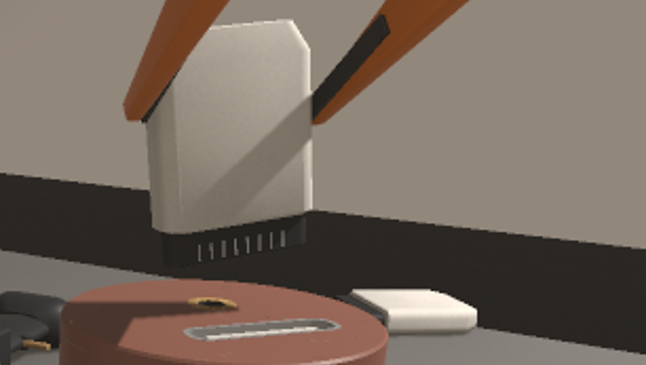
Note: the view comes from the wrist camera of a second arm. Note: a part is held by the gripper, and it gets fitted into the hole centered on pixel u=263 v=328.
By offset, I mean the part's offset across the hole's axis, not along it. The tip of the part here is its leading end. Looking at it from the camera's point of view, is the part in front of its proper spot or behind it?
behind
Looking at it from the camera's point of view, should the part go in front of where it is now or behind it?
front
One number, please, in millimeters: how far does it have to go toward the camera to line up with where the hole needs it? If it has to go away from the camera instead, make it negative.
+13 mm
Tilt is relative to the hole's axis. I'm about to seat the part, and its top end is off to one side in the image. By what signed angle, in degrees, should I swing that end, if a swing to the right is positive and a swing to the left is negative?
6°
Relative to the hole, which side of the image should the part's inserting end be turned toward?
Left
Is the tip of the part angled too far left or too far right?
Too far right
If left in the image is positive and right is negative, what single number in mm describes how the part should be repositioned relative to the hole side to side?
-7 mm
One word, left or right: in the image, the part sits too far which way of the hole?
left
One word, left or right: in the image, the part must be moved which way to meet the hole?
right
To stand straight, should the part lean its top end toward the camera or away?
away
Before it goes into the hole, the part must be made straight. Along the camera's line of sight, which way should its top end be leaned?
Away from the camera
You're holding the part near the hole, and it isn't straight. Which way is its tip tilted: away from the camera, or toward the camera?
away
